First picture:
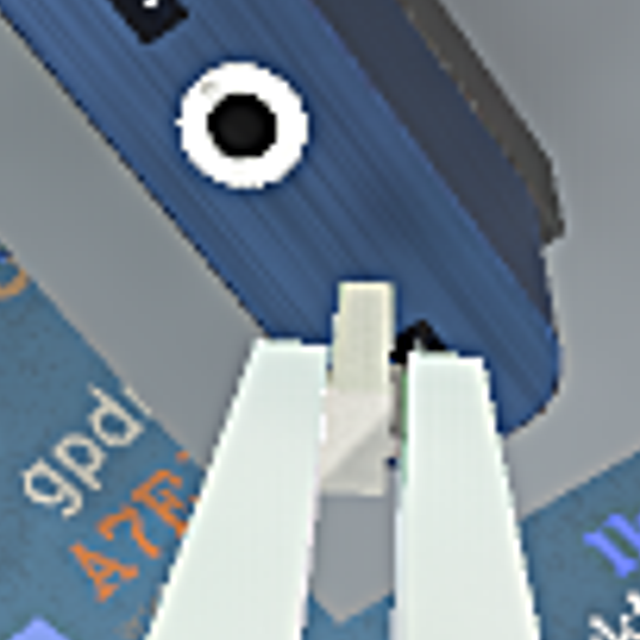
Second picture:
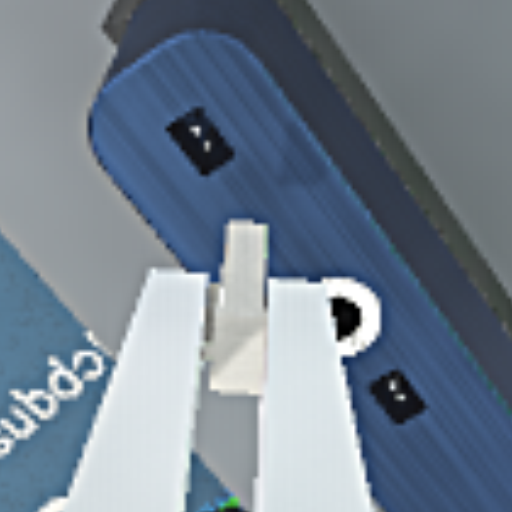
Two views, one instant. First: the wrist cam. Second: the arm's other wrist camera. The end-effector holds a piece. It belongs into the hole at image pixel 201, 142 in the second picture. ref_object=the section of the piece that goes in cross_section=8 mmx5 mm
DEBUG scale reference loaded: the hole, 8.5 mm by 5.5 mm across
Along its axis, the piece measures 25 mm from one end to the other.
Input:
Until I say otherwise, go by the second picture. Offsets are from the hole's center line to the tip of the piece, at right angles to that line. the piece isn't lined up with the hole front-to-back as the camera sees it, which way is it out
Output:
back, away from the camera
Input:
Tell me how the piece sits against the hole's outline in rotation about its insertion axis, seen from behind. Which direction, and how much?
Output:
Clockwise, 40.1 degrees
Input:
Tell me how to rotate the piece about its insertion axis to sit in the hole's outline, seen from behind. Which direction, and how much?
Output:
Counterclockwise, 40.1 degrees
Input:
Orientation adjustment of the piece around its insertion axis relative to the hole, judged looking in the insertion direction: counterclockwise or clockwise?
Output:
counterclockwise
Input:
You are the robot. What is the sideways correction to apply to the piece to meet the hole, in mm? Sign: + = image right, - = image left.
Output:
-7 mm
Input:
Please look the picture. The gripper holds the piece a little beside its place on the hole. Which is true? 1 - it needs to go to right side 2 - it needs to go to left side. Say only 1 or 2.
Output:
2
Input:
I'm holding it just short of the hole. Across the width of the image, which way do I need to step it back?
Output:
To the left.
